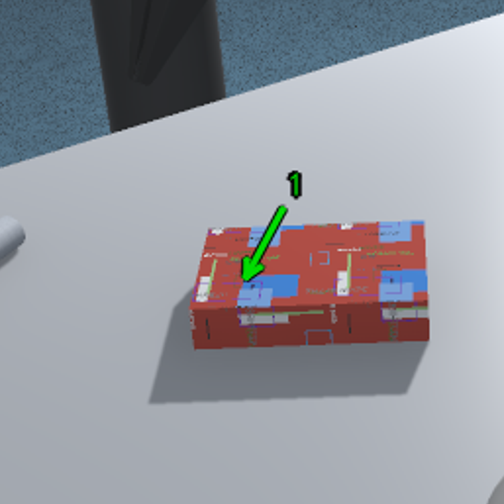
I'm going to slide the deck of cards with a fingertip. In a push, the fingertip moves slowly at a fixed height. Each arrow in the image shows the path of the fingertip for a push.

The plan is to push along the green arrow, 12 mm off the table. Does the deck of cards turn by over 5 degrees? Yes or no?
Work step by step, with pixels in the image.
The push goes from (282, 209) to (246, 277).
In the image, it goes mostly down.
The center of mass is at (314, 282). Projected to the push's height, it's at (313, 278).
The push's line passes left of the center of mass.
Pushing down, left of the center of mass, turns it counterclockwise.
Answer: Yes
